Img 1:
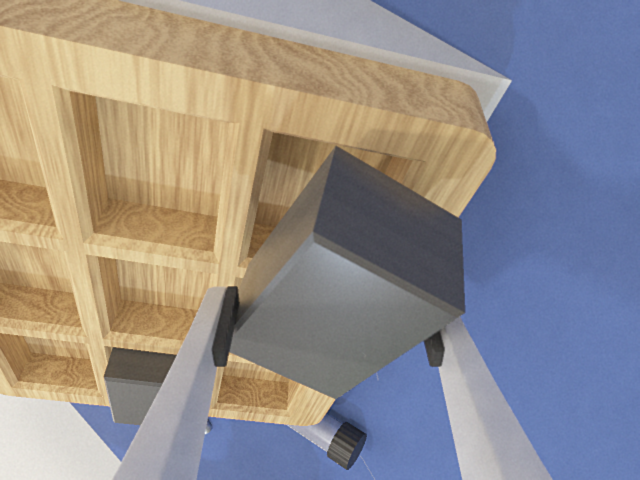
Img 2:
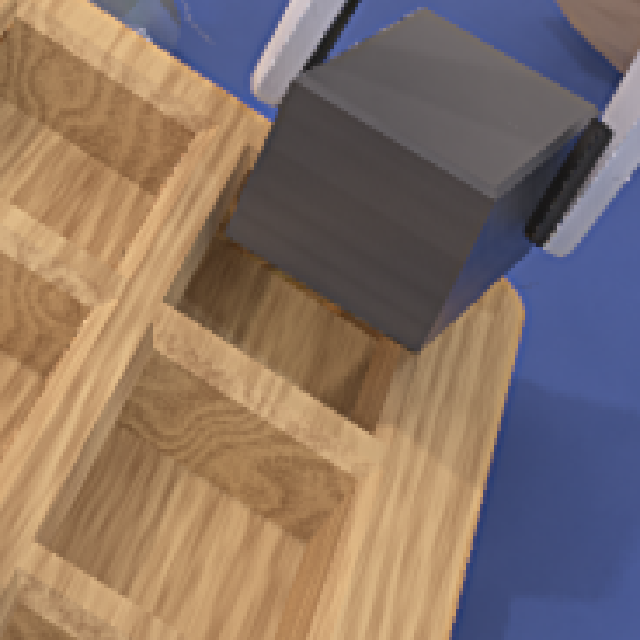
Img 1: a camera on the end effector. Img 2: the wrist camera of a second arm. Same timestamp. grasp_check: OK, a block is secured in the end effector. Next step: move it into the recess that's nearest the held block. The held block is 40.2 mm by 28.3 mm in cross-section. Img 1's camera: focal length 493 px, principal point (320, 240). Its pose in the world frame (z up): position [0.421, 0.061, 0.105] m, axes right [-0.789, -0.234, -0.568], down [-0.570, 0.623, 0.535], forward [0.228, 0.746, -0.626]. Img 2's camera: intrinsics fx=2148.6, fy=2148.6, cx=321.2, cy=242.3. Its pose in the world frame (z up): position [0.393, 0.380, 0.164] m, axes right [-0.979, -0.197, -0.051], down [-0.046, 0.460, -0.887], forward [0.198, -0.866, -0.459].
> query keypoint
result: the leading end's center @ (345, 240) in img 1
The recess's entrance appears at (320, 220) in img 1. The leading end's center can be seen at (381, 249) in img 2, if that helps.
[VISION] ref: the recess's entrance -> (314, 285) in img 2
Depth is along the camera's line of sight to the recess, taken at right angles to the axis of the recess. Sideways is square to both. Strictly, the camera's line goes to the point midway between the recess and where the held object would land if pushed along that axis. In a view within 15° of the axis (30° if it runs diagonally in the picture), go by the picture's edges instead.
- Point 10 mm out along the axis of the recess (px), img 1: (319, 255)
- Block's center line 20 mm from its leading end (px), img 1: (330, 315)
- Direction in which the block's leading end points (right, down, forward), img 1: [0.17, -0.70, 0.70]
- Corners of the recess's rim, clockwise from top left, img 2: (256, 157), (431, 272), (380, 430), (180, 301)
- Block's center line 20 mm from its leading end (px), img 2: (443, 120)
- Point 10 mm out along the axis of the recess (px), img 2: (354, 231)
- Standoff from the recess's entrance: 7.9 mm
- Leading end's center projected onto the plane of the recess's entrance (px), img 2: (349, 291)
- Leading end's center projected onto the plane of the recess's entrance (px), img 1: (344, 213)
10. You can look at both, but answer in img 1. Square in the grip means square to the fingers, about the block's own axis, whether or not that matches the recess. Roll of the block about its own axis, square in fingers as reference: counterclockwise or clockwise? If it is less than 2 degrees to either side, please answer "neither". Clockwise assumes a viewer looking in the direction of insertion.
Clockwise
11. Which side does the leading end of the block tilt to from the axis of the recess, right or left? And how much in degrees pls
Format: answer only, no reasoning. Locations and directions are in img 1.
Right, 9 degrees
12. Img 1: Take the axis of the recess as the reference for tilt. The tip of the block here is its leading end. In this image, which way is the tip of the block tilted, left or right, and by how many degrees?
Right, 9 degrees
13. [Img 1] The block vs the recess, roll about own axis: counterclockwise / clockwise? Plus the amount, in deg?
Clockwise, 15 degrees
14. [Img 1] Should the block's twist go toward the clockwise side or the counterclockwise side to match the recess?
counterclockwise
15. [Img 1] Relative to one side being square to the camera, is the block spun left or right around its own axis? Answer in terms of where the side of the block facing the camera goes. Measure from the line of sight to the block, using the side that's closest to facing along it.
Right
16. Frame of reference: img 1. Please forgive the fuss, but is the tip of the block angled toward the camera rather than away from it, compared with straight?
No
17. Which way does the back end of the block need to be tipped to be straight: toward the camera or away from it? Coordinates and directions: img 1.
The back end needs to be tipped away from the camera.
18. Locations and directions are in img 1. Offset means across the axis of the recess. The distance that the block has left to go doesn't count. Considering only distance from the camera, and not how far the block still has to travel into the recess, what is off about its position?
It is too close to the camera
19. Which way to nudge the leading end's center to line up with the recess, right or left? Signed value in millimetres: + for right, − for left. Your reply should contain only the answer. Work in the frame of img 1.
-5.5
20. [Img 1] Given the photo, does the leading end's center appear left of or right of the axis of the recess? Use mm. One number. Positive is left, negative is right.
-5.5
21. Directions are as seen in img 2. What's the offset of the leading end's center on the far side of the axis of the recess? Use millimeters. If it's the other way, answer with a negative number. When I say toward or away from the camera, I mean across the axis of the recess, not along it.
4.3
